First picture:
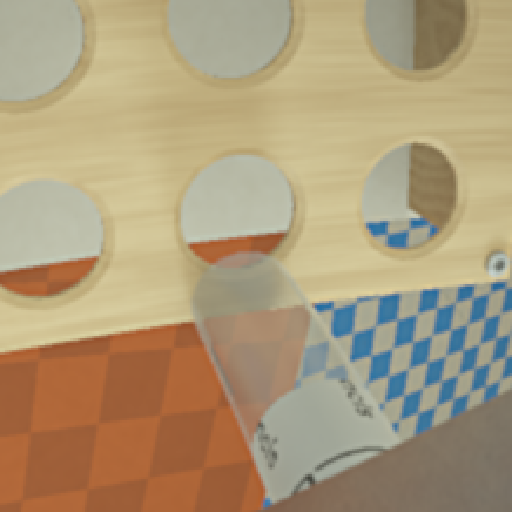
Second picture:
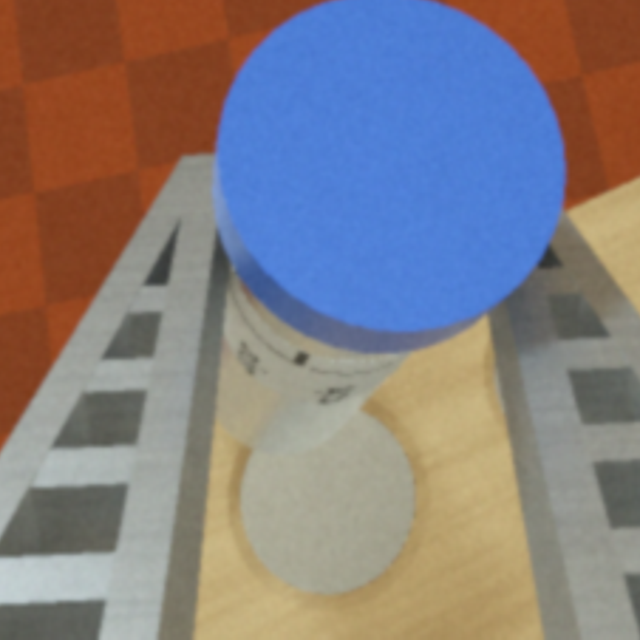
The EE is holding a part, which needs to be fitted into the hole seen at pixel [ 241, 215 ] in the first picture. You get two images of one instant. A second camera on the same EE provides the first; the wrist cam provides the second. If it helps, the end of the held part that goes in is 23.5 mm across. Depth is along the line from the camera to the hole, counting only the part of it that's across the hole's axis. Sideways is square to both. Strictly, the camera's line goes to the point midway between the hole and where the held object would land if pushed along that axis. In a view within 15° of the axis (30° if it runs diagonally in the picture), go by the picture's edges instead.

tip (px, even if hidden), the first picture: (242, 298)
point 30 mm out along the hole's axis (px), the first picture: (300, 270)
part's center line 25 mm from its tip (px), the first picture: (276, 360)
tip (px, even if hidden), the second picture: (282, 371)
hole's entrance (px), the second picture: (329, 496)
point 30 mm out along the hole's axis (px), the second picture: (347, 498)
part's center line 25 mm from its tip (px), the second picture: (299, 338)
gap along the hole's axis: 1.2 mm
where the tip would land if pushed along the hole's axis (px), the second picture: (282, 372)
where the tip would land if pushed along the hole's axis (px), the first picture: (240, 296)
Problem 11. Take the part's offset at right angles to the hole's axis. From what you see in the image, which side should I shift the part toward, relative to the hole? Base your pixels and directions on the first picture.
The right
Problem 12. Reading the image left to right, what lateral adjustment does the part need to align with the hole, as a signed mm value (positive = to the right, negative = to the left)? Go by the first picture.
+12.3 mm
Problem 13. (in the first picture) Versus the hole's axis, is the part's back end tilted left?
yes
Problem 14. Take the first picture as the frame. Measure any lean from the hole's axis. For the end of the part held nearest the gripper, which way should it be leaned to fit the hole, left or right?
right
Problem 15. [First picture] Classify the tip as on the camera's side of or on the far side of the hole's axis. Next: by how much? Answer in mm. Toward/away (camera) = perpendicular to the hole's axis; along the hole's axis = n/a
14.1 mm to the far side
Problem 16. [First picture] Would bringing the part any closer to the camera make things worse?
No
